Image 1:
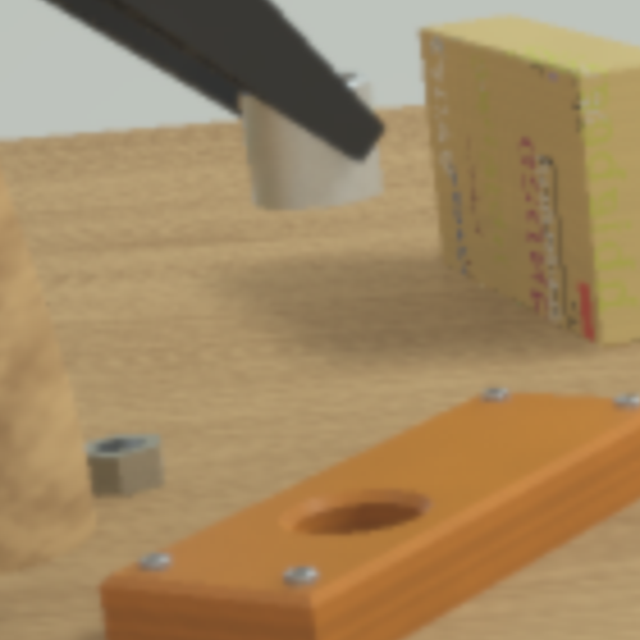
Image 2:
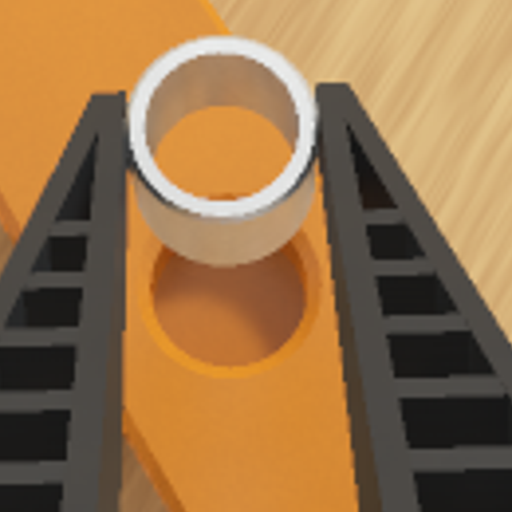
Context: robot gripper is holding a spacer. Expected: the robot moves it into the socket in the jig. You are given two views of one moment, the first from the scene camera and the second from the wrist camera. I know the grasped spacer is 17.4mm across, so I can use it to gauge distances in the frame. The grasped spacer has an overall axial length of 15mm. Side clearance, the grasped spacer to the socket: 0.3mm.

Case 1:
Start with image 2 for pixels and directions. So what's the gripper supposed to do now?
It's lined up and straight, so guide it straight in.

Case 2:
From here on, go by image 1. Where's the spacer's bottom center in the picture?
[318, 196]

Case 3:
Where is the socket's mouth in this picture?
[355, 511]

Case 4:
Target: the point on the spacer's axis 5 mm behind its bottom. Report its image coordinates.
[313, 159]

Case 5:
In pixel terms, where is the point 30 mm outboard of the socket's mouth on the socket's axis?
[331, 298]

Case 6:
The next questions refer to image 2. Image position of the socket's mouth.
[228, 284]

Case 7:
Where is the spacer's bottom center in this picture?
[224, 175]

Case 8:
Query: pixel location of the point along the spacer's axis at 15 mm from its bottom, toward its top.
[221, 126]

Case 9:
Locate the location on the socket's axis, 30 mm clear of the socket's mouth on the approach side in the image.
[225, 213]

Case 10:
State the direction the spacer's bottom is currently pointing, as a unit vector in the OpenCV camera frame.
[0.05, 0.44, 0.90]

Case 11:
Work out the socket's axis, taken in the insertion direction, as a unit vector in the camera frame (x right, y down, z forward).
[0.05, 0.44, 0.90]

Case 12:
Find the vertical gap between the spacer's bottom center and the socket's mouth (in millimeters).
43.9 mm

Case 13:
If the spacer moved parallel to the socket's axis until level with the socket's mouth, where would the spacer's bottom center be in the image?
[228, 285]

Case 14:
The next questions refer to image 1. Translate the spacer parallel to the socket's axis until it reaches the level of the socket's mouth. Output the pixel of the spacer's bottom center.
[354, 511]
